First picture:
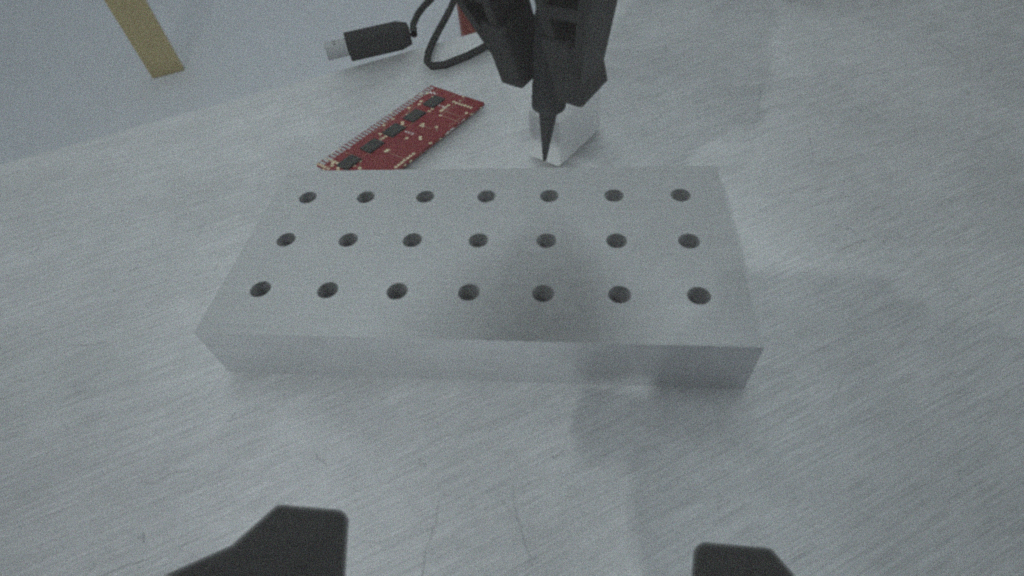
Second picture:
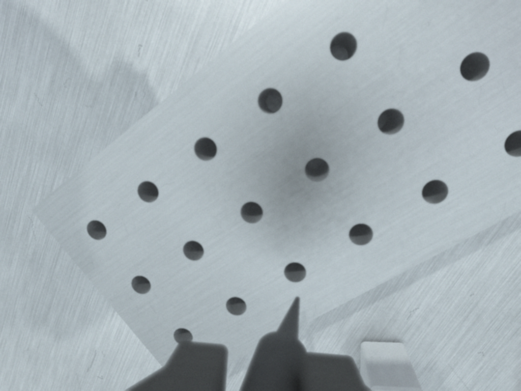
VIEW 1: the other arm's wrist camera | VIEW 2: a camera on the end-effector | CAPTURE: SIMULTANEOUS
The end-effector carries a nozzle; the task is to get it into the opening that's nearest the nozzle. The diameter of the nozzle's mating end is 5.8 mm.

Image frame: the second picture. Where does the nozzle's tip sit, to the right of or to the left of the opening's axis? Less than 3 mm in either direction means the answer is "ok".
ok
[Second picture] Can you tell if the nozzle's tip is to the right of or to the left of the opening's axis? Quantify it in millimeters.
right, 1.1 mm
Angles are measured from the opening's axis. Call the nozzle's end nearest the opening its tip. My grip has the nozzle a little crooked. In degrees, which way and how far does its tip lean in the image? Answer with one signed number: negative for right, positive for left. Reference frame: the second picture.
-7°
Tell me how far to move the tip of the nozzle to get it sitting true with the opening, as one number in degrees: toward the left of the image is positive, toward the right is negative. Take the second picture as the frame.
7°
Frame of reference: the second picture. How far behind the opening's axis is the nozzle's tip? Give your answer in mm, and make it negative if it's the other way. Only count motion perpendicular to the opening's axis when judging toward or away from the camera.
-0.4
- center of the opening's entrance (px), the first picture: (549, 195)
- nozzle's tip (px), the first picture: (544, 160)
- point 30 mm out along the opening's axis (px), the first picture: (546, 115)
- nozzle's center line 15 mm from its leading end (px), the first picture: (547, 119)
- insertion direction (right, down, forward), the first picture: [0.08, 0.65, 0.75]
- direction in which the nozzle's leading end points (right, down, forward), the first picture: [-0.01, 0.59, 0.81]
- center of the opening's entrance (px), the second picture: (295, 272)
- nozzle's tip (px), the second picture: (297, 298)
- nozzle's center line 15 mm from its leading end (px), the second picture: (286, 337)
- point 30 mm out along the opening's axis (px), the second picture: (289, 342)
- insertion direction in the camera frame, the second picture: [0.13, -0.26, 0.96]
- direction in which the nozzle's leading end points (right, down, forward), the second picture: [0.25, -0.24, 0.94]
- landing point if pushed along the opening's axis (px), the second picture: (298, 271)
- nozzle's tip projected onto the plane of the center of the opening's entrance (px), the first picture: (546, 195)
